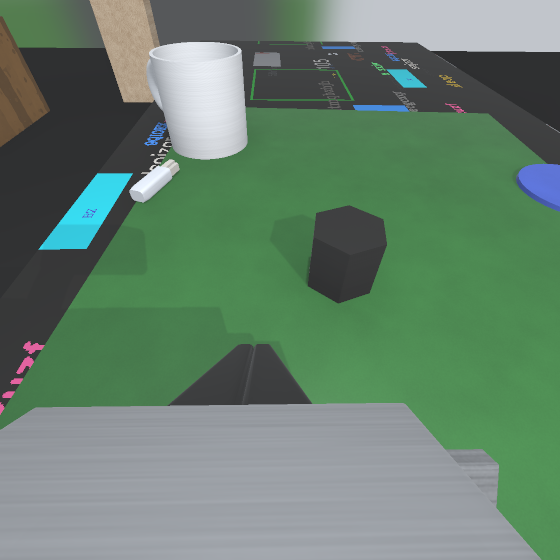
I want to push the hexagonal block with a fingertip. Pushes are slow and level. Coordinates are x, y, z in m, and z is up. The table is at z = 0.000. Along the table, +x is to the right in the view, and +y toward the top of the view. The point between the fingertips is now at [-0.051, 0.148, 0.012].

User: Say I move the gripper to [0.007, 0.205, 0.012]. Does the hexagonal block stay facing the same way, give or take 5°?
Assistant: No.

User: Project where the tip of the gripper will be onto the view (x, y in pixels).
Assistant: [354, 272]

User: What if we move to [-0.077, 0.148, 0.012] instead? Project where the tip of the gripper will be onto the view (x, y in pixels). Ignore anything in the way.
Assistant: [201, 356]

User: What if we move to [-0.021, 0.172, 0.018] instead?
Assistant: [312, 311]
